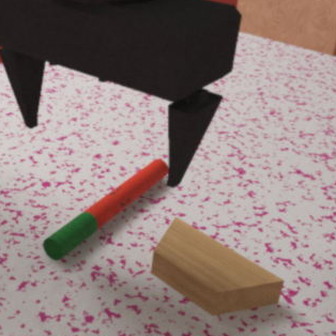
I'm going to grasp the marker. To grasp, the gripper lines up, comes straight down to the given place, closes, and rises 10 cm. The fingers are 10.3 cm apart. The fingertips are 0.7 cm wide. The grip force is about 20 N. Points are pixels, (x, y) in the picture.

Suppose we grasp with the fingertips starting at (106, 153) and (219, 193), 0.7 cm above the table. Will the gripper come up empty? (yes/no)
no
